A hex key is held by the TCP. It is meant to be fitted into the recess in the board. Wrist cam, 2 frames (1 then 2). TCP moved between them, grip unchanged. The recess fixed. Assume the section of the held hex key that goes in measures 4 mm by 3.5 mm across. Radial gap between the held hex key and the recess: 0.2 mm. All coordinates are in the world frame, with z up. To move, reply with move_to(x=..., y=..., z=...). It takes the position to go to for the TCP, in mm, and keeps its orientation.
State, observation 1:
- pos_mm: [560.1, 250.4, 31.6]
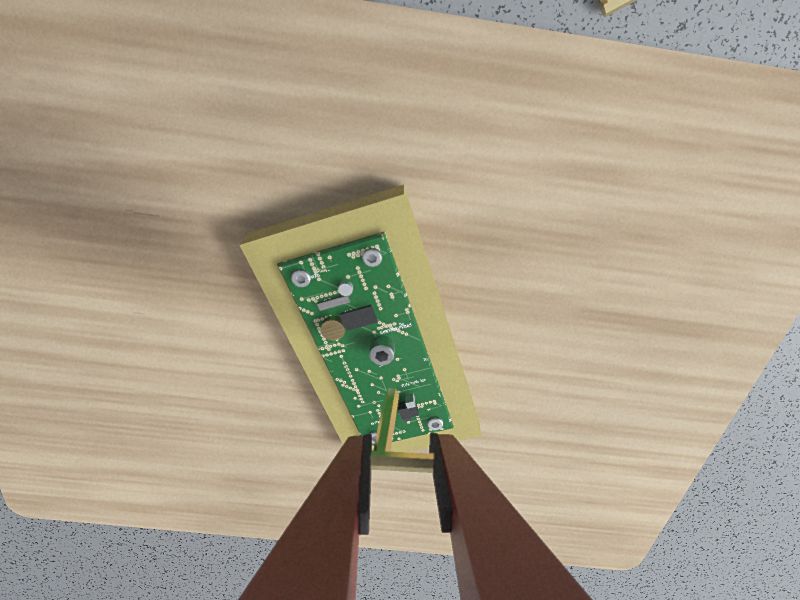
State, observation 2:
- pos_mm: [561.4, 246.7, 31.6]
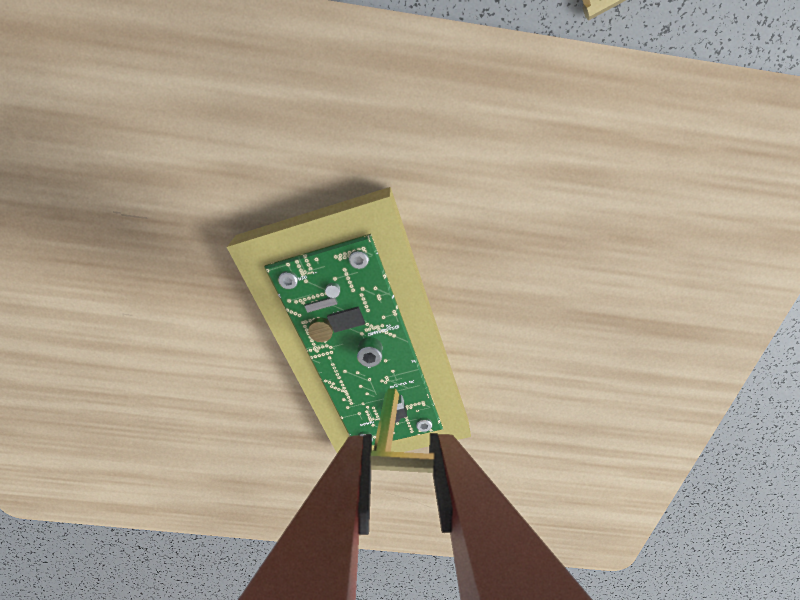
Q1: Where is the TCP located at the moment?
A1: [561.4, 246.7, 31.6]
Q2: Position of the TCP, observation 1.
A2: [560.1, 250.4, 31.6]
